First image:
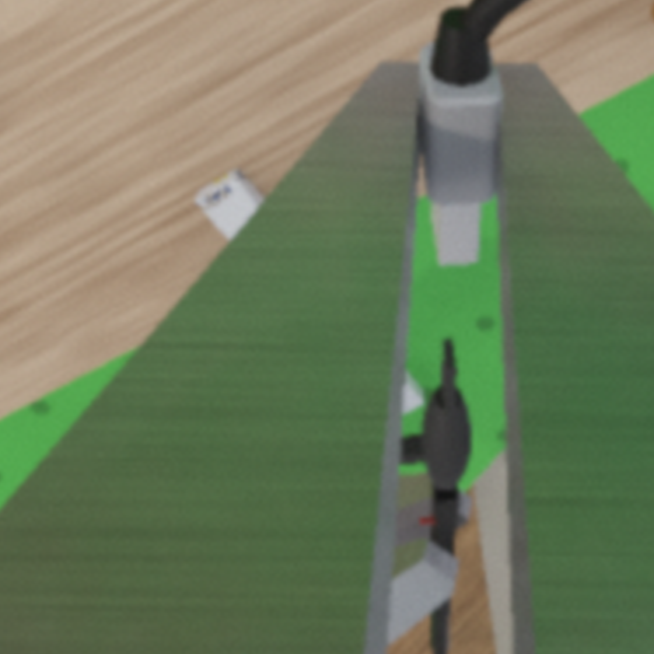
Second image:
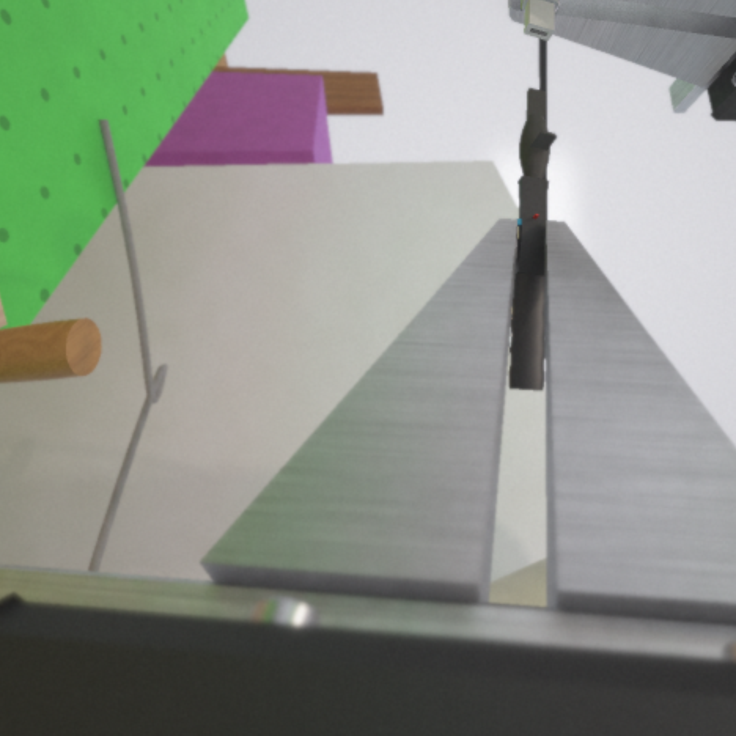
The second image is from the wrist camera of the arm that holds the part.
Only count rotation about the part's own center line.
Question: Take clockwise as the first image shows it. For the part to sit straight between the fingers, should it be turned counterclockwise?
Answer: No
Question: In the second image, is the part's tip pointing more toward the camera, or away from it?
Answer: Away
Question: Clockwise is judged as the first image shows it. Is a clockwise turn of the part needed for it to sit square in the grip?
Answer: Yes
